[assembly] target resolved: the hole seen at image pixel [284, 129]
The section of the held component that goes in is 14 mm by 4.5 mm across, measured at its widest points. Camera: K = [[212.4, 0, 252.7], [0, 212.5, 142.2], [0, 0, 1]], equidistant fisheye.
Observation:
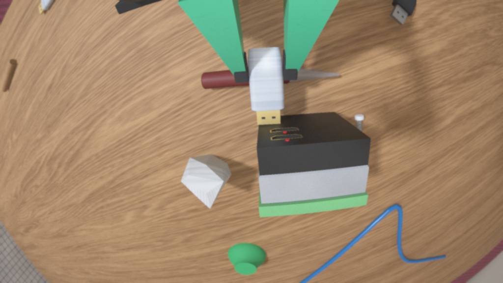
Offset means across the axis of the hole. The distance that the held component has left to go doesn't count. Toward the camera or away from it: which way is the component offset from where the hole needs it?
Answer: Away
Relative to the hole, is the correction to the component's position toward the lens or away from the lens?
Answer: Toward the lens
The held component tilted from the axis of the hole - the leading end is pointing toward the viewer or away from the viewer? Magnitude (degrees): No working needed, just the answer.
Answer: away, 2°
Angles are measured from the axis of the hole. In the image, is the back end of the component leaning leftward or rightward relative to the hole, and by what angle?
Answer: Rightward, 2°
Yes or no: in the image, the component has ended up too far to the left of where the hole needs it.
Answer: Yes
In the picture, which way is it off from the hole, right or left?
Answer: left
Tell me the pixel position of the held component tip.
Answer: (268, 123)
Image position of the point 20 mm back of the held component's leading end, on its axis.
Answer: (266, 91)
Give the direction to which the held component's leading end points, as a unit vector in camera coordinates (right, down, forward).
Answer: [0.08, 0.92, 0.37]
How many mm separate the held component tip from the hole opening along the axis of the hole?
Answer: 0.4 mm
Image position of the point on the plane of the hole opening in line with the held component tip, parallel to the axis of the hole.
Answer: (268, 124)
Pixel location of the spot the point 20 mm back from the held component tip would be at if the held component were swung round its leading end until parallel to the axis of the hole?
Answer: (265, 91)
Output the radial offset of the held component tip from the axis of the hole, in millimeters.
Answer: 16.3 mm
